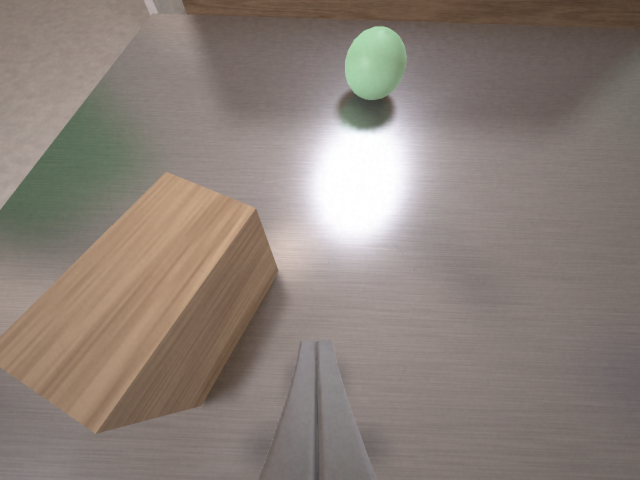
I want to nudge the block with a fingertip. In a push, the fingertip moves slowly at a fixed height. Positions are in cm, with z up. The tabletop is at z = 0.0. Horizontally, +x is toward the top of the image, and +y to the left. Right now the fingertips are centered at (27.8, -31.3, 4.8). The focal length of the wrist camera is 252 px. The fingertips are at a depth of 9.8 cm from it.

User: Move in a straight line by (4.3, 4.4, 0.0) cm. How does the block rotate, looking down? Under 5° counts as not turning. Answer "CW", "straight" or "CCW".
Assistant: CCW

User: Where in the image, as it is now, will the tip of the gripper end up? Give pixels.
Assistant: (221, 249)

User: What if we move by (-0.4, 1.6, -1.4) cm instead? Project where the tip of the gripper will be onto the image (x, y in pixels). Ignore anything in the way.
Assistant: (278, 361)

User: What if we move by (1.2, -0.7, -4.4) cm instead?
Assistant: (328, 334)

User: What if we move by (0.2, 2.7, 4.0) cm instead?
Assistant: (207, 327)

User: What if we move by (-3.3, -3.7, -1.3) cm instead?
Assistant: (415, 450)

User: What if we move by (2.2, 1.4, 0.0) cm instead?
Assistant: (284, 293)

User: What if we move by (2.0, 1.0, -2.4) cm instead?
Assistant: (297, 311)

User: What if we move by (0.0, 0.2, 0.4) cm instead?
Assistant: (310, 349)
